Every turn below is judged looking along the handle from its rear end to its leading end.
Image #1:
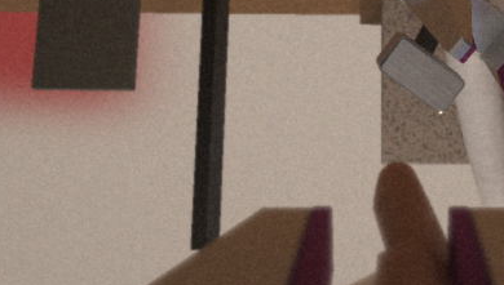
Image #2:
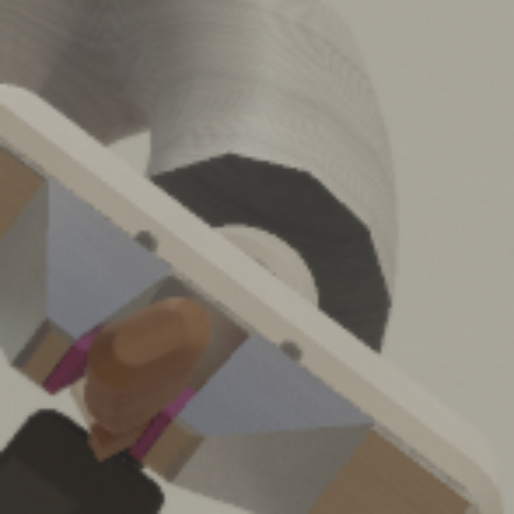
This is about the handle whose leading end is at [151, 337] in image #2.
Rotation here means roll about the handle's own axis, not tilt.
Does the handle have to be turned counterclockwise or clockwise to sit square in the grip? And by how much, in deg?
clockwise, 26°
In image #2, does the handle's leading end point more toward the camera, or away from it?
toward
